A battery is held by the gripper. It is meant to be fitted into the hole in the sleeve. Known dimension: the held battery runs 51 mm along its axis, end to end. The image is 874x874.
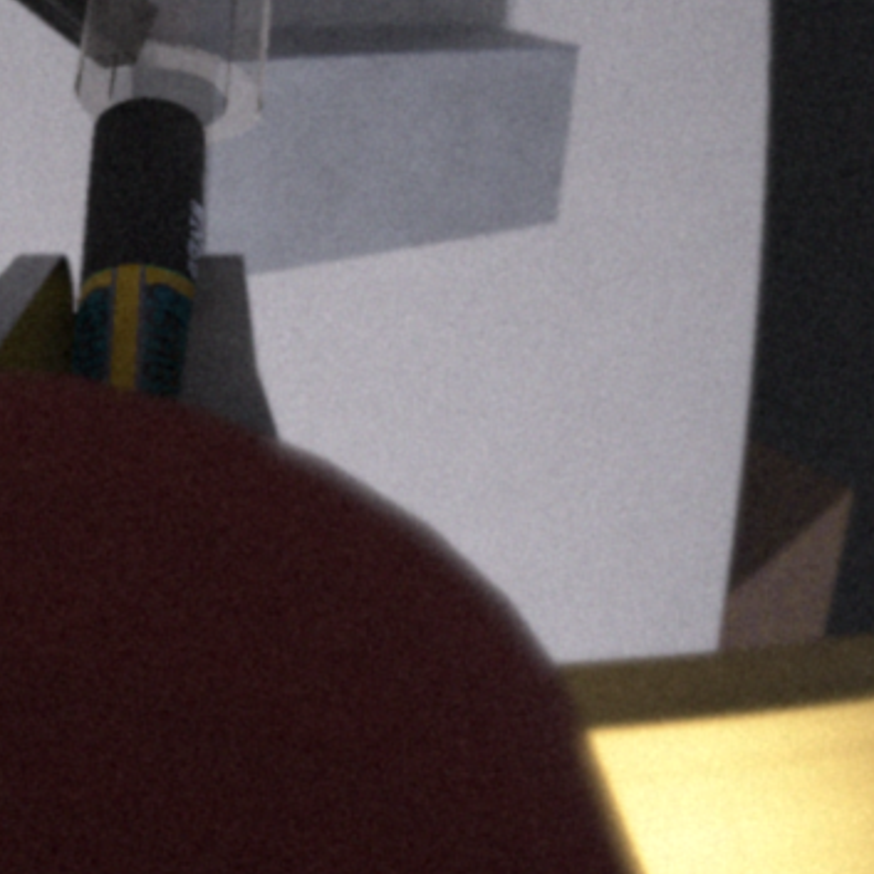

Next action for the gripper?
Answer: Tilt the battery's rear end 2.9° left and 11.1° to the far side, pivoting on its tip. Shift the battery 1.8 mm right and 3.0 mm to the near side. Then push it straight in.
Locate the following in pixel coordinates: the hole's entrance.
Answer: [167, 100]
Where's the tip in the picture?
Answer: [149, 133]
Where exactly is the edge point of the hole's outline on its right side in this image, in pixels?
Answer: [226, 108]
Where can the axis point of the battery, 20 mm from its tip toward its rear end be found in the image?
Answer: [142, 262]
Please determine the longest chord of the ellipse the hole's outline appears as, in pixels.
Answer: 118
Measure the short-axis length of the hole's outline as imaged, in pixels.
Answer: 62
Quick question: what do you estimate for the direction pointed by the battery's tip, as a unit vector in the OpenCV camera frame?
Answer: [0.00, -0.81, 0.59]
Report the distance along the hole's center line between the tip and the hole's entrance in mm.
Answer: 3.3 mm
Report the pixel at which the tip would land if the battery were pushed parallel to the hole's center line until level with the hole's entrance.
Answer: [151, 111]
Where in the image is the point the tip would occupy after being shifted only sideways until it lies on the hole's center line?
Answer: [164, 123]
